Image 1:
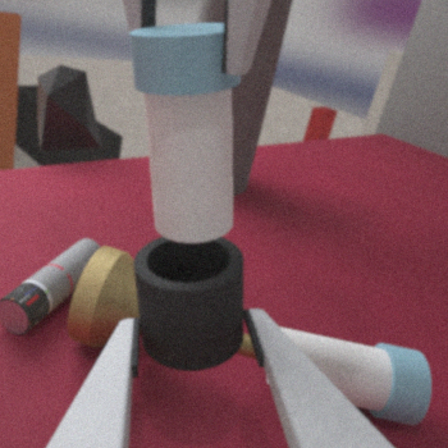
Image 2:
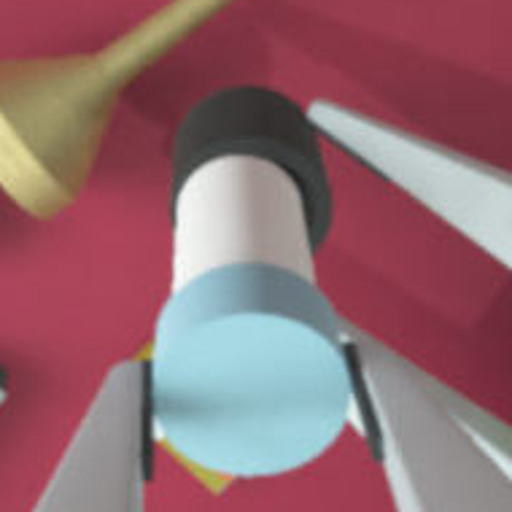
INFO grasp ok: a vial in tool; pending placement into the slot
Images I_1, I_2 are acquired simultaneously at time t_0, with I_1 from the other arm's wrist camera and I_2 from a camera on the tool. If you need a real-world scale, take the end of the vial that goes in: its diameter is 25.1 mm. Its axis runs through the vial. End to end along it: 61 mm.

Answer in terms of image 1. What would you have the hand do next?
Shift the vial 2.4 mm left and 5.7 mm towards the camera. Then guide it straight in.
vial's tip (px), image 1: (194, 225)
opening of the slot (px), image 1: (188, 258)
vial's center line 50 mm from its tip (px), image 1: (186, 69)
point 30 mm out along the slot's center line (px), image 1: (183, 171)
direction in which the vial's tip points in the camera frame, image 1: [0.05, 0.91, 0.41]
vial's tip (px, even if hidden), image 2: (239, 209)
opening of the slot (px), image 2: (251, 212)
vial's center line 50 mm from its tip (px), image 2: (248, 355)
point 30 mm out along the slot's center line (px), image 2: (258, 288)
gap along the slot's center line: 8.6 mm
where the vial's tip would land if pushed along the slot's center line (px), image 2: (238, 190)
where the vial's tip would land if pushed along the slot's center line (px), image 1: (195, 248)
